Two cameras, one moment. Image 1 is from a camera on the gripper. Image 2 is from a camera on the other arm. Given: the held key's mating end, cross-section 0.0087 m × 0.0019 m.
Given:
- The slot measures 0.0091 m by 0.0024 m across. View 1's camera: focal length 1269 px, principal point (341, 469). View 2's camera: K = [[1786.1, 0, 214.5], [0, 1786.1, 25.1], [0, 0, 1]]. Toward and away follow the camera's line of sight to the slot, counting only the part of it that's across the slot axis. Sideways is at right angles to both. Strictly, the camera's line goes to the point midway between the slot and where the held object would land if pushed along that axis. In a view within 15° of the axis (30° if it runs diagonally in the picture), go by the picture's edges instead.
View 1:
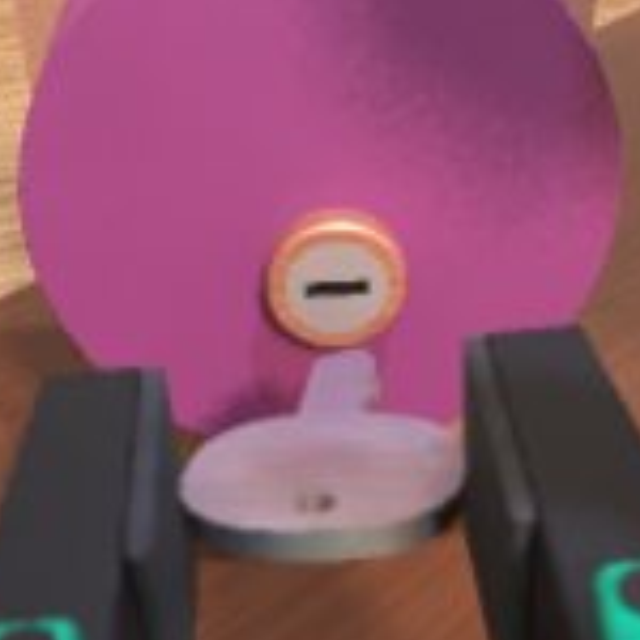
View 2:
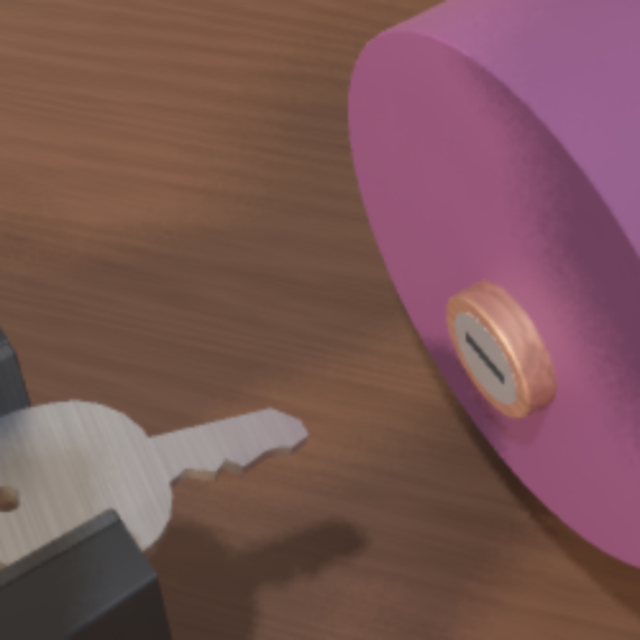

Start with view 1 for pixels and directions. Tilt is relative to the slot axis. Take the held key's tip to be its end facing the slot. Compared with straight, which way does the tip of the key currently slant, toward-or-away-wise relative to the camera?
Away from the camera

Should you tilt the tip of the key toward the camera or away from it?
toward

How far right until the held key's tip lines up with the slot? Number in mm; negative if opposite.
-1.1

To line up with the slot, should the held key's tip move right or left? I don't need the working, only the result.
Left

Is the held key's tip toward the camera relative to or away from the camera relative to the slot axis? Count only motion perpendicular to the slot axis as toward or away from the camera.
Toward

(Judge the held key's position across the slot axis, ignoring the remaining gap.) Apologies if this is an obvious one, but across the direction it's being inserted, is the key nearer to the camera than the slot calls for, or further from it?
nearer
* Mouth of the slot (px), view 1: (336, 288)
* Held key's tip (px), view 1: (355, 358)
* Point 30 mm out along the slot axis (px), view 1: (353, 411)
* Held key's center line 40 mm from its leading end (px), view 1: (318, 508)
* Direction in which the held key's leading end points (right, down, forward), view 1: [0.09, -0.42, 0.90]
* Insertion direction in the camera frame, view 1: [-0.07, -0.61, 0.79]
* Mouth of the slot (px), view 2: (485, 358)
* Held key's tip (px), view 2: (303, 432)
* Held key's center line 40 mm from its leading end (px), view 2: (18, 503)
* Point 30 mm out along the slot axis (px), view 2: (309, 459)
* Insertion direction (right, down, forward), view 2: [0.86, -0.41, 0.31]
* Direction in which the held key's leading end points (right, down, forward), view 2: [0.92, -0.14, 0.37]
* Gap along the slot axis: 30.8 mm
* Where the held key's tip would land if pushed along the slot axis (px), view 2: (488, 327)
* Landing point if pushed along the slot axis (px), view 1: (337, 236)
